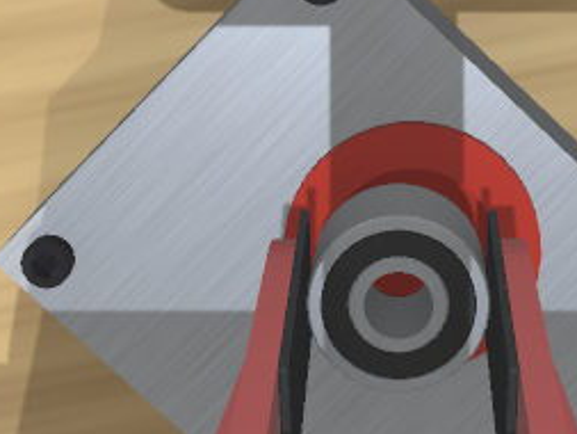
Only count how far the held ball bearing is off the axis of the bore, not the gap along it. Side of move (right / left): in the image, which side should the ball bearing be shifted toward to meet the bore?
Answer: Right
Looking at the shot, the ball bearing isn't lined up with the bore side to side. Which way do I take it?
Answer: Right
